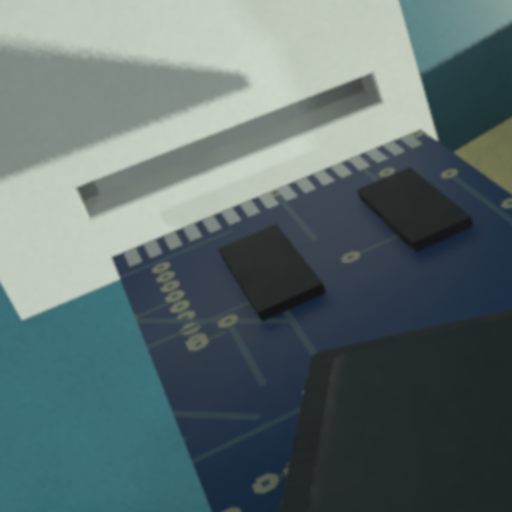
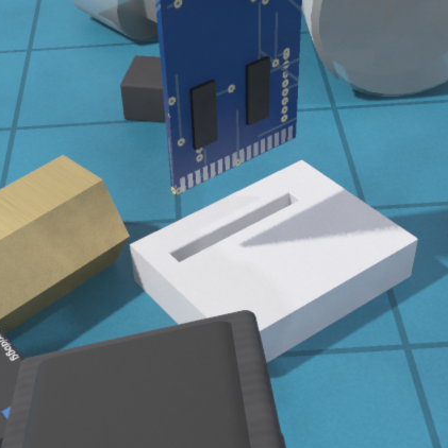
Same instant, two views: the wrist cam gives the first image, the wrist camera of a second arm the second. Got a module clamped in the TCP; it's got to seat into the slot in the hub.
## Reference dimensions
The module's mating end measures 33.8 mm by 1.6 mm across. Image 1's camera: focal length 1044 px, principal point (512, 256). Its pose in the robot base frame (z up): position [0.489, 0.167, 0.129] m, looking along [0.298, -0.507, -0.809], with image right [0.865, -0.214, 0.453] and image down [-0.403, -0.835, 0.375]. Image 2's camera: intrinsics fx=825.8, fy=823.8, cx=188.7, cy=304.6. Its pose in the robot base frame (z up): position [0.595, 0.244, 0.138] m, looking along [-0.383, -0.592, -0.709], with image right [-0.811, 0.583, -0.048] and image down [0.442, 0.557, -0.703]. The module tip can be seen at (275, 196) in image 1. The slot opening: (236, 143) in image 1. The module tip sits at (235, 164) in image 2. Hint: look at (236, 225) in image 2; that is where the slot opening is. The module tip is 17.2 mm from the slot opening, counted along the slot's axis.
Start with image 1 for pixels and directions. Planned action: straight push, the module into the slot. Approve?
Yes. It's lined up and straight, so slide it straight in.
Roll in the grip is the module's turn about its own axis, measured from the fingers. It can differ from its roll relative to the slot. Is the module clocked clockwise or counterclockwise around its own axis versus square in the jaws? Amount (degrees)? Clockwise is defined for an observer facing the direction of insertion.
1° clockwise
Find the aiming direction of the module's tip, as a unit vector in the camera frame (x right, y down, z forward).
[-0.46, -0.37, 0.81]
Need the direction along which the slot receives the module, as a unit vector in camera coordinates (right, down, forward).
[-0.45, -0.37, 0.81]
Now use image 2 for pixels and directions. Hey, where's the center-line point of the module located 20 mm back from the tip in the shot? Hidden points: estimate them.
(234, 84)
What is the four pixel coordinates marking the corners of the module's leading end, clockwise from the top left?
(171, 192), (291, 135), (295, 138), (175, 196)
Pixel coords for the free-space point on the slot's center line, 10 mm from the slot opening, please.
(236, 191)
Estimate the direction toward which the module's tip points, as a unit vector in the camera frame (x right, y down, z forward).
[0.05, 0.70, 0.71]
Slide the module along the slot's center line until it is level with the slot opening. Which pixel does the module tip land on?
(236, 224)
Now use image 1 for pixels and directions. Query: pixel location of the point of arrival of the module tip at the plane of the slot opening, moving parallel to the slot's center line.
(235, 147)
